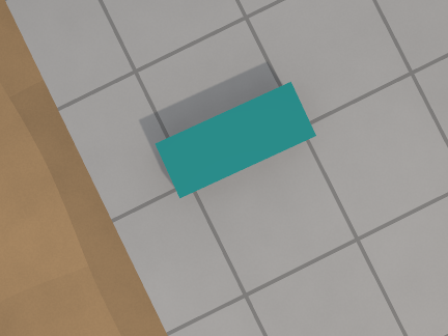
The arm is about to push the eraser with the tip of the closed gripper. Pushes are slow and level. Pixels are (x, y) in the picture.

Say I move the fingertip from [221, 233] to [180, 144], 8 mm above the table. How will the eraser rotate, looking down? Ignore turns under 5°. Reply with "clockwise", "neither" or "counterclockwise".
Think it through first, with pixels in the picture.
In the picture, it goes mostly up.
The center of mass is at [234, 140].
The push's line passes left of the center of mass.
Pushing up, left of the center of mass, turns it clockwise.
Answer: clockwise
